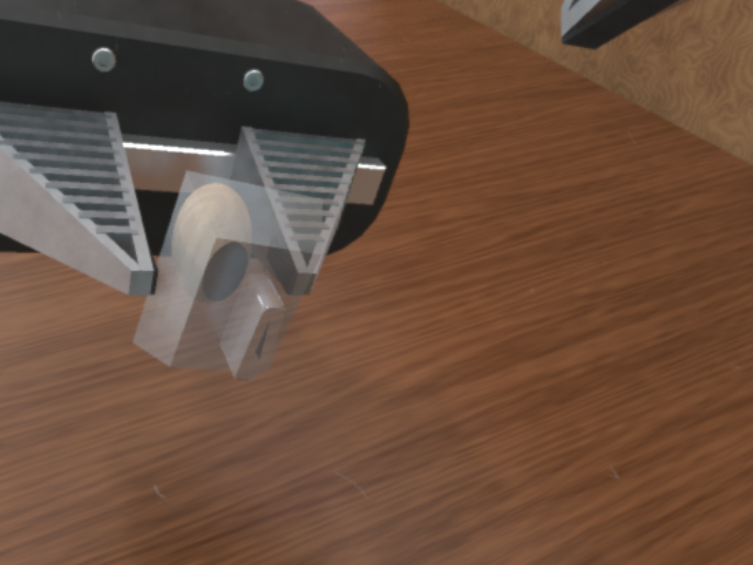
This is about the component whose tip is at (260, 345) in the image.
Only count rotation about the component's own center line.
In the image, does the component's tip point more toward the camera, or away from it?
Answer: toward
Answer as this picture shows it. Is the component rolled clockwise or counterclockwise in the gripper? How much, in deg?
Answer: 8 degrees clockwise
